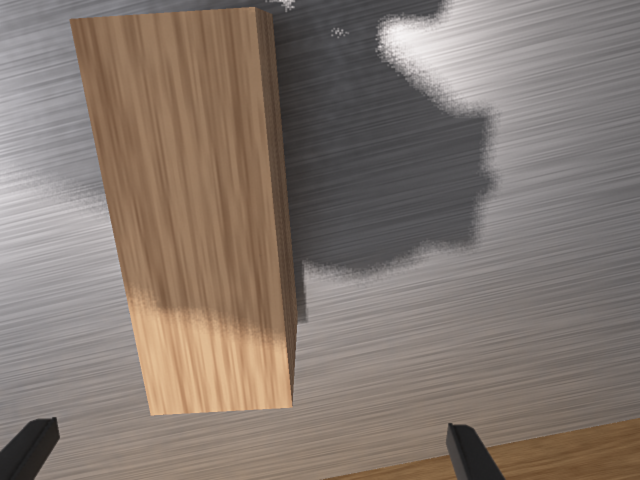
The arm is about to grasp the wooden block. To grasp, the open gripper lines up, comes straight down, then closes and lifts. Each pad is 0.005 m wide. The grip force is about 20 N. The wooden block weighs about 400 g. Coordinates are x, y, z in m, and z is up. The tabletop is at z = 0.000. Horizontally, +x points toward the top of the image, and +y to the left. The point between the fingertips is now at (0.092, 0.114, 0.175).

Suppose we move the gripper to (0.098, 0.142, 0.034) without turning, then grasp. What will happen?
It's held firmly, and lifts cleanly.
